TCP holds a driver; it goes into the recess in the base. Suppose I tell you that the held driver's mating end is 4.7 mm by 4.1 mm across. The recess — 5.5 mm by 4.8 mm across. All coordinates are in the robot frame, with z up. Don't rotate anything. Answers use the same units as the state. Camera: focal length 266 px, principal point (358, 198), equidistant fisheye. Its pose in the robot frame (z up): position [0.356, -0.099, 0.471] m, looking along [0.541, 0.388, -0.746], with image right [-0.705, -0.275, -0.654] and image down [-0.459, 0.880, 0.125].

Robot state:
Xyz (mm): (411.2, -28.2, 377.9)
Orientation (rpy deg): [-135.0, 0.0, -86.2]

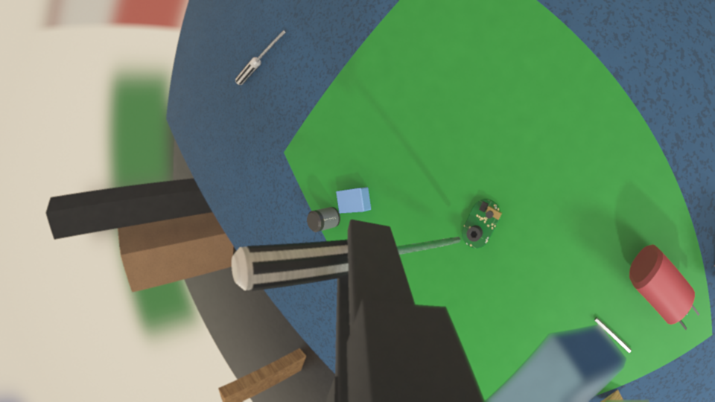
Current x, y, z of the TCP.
(411.2, -28.2, 377.9)
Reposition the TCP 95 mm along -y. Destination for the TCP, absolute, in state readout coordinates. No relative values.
(411.2, -123.2, 377.9)
